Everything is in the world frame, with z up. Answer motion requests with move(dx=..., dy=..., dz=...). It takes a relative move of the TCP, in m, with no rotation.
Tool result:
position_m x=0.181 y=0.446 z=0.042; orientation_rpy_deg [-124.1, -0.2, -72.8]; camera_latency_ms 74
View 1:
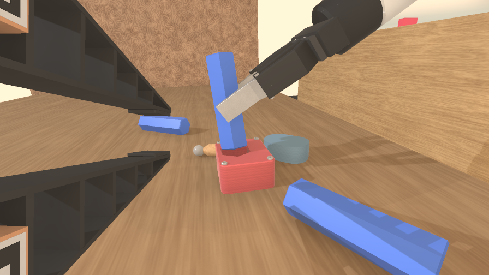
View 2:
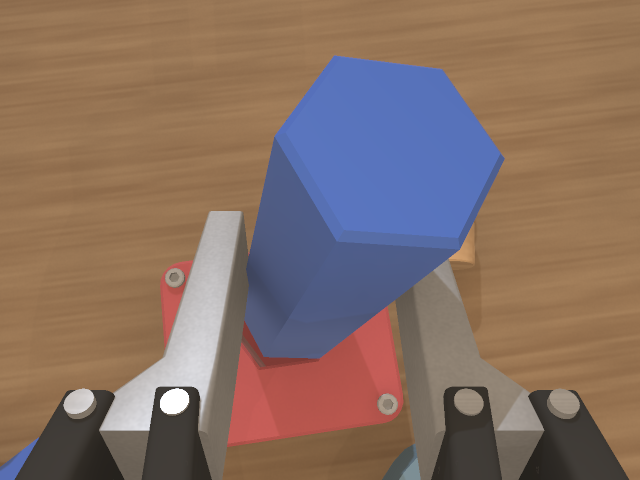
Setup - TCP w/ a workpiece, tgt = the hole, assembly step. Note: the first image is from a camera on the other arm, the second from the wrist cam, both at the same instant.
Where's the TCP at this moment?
x=0.181 y=0.446 z=0.042
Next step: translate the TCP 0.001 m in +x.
move(dx=0.001, dy=0.000, dz=0.000)
